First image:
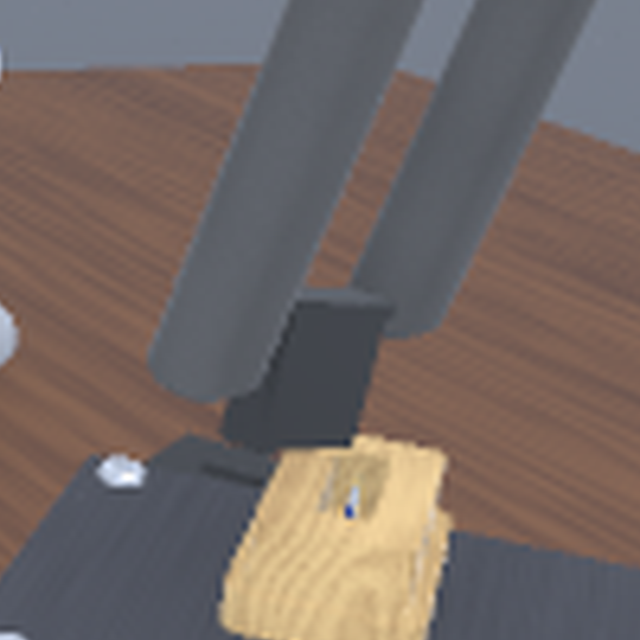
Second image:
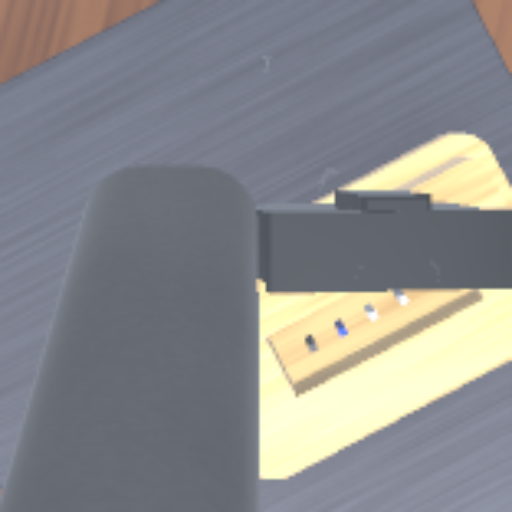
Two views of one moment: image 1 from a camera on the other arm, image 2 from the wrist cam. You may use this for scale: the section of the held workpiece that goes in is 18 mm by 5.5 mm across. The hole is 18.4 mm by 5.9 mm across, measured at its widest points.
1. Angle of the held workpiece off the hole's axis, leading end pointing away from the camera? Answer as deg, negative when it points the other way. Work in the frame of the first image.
-9
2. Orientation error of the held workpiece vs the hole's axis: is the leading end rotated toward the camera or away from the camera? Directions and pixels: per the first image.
toward
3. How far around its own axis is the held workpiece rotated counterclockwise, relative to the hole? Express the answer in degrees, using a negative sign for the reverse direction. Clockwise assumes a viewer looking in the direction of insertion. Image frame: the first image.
-28
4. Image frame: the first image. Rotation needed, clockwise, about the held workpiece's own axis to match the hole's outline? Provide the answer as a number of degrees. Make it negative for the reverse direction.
-28
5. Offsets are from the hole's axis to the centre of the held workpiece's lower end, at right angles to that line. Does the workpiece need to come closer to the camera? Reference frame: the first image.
Yes.
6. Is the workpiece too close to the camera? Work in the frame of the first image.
No.
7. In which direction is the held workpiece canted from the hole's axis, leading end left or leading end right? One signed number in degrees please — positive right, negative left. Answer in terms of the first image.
-5
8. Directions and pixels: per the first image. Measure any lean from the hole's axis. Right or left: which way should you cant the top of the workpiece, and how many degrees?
Left, 5 degrees
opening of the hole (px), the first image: (354, 484)
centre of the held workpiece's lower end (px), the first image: (287, 443)
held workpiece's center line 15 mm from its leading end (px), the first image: (321, 309)
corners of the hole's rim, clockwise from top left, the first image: (339, 449), (392, 459), (371, 521), (314, 510)
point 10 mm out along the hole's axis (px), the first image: (370, 397)
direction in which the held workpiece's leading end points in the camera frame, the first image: [-0.21, 0.95, 0.21]
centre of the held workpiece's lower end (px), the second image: (343, 235)
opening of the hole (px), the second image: (374, 318)
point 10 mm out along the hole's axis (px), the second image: (385, 335)
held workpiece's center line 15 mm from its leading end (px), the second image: (392, 249)
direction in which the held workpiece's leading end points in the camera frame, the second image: [-0.19, 0.01, 0.98]
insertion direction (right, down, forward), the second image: [-0.01, -0.01, 1.00]
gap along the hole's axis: 3 mm
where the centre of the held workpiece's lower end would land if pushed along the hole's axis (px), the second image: (341, 232)
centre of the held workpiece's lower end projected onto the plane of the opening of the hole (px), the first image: (283, 466)
